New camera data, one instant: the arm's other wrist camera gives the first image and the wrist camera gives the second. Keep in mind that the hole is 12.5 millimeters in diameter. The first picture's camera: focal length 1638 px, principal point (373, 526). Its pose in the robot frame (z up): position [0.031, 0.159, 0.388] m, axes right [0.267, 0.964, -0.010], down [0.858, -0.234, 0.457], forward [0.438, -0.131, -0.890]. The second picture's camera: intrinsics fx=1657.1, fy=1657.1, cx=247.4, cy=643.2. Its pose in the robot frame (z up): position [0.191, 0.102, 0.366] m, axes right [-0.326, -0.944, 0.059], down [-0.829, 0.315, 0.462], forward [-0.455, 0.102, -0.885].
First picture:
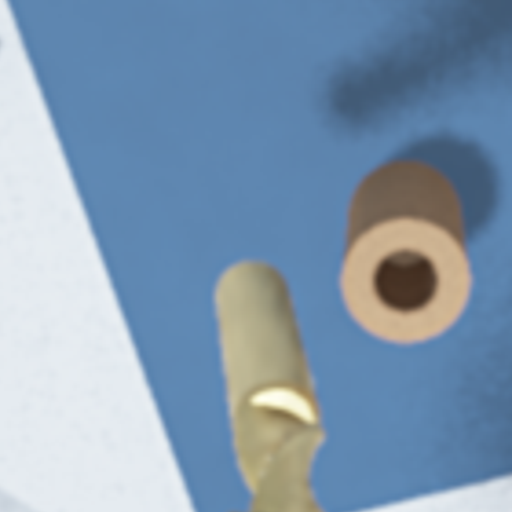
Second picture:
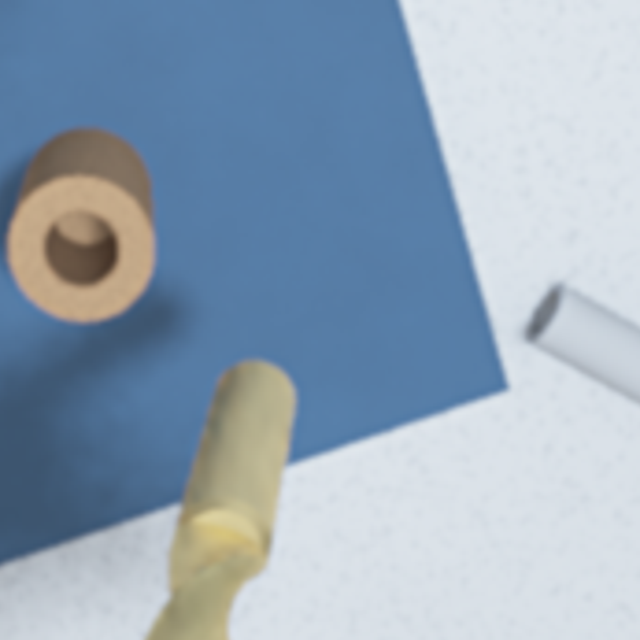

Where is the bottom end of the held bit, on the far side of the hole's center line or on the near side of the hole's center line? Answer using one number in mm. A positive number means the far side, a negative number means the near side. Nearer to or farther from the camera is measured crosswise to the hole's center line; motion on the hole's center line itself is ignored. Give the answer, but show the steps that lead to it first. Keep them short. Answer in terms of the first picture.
The first picture: leading end at (252, 293), hole at (405, 281)
The second picture: leading end at (254, 397), hole at (81, 250)
Let g be the gap along the axis, d the offset away from the first picture's camera, and s the offset to the right in the first picture
s ≈ -26.6 mm
In the first picture it looks 1.2 mm out along the axis: 0.32 g + 0.94 d + 0.12 s = 1.2
In the second picture it looks 17.3 mm out along the axis: 0.25 g - 0.96 d + 0.12 s = 17.3
Solving: g = 43.3 mm, d = -10.1 mm
=> -10.1
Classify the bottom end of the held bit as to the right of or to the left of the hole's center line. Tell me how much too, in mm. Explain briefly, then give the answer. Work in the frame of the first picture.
Leading end at (252, 293), hole at (405, 281)
Gap along the axis ≈ 43.6 mm
Pushed straight in, it lands at (270, 216)
Its miss has a component of 141.2 px left
Scale that way ≈ 5.31 px/mm
Offset = 141.2 / 5.31 = 26.6 mm
=> 26.6 mm left
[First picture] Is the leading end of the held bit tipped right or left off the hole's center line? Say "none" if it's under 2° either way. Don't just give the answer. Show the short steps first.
Leading end at (252, 293)
50 mm back along its center line: (275, 414)
If it were straight, that would be at (224, 415)
The difference has a component of 50.3 px right
At about 7.37 px/mm, that's 50.3 / 7.37 = 6.8 mm
Its back end leans asin(6.8 / 50) = 8° that way, so its leading end points left
=> Left
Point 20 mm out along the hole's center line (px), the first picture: (406, 317)
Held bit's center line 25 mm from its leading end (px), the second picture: (241, 459)
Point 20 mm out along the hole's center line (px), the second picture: (77, 282)
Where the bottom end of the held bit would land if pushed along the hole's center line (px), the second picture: (238, 312)
